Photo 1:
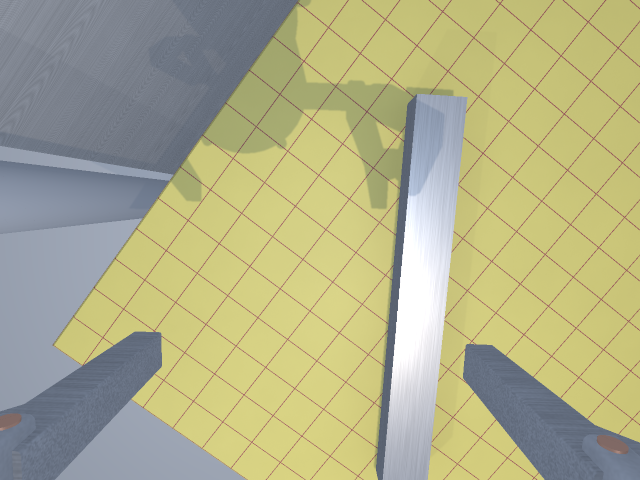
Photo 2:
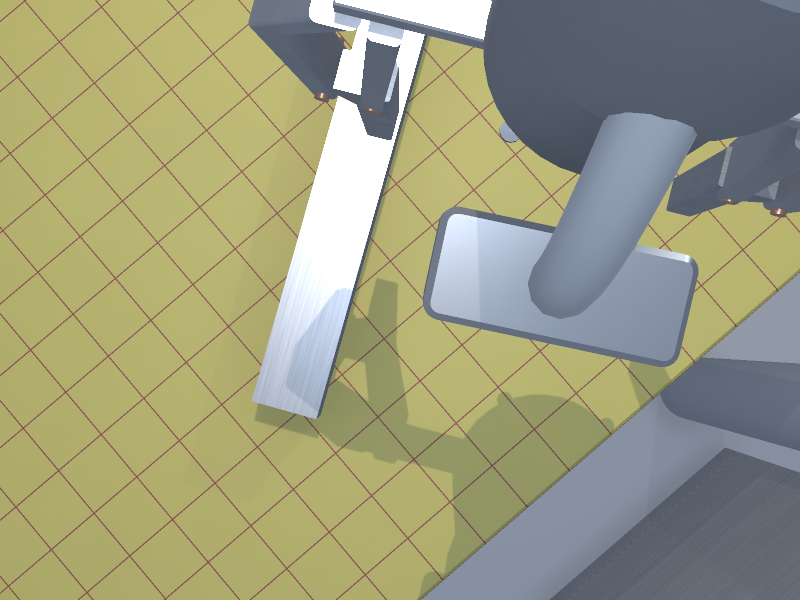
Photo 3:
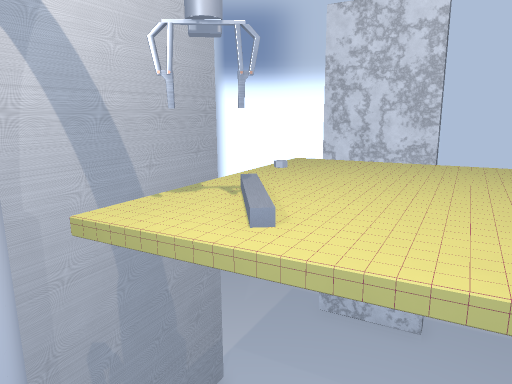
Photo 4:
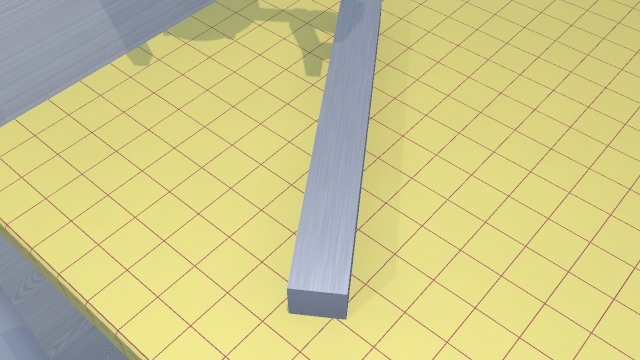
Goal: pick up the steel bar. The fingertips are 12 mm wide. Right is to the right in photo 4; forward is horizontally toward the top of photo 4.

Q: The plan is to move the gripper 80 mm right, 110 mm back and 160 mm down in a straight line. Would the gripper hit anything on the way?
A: Yes
